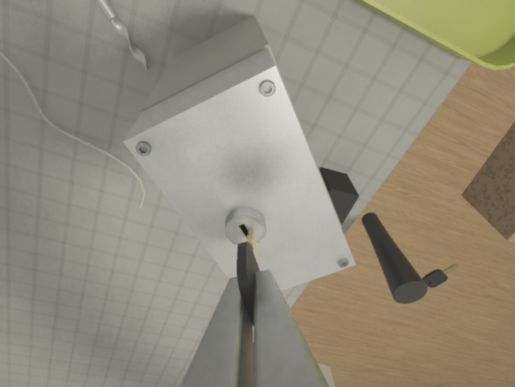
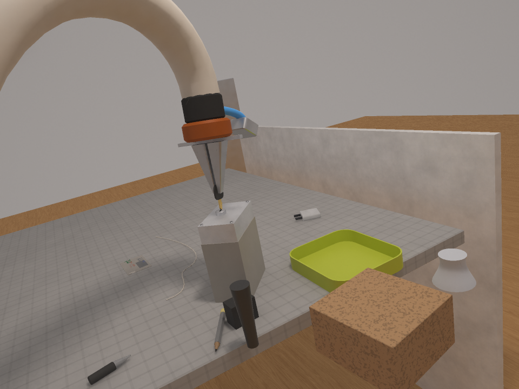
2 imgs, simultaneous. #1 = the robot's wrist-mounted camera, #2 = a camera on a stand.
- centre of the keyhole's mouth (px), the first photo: [245, 231]
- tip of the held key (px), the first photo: [251, 233]
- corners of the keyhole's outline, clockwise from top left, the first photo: [238, 225], [243, 223], [252, 237], [247, 239]
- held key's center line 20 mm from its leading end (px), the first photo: [251, 262]
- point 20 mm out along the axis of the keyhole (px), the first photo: [247, 264]
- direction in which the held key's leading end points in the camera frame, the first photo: [-0.02, -0.49, 0.87]
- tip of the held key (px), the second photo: [221, 209]
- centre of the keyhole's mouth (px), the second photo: [220, 210]
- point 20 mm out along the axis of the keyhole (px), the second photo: [217, 199]
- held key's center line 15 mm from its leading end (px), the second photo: [220, 200]
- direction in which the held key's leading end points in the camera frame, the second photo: [0.15, 0.97, 0.18]
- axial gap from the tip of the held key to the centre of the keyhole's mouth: 2.2 mm
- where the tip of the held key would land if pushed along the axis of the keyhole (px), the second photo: [221, 210]
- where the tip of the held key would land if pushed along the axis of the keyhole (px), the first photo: [251, 229]

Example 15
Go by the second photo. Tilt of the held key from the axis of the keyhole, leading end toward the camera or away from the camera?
toward

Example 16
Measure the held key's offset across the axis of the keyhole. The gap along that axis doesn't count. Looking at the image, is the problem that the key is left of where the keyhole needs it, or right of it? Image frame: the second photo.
It's right of it.

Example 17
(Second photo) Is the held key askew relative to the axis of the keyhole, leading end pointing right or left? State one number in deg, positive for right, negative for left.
-3

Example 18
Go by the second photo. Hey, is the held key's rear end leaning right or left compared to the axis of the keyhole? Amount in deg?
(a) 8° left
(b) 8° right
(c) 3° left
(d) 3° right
d

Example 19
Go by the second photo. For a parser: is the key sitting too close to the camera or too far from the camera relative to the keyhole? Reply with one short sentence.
It is too close to the camera.

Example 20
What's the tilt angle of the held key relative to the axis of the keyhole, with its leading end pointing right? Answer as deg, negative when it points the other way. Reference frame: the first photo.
+2
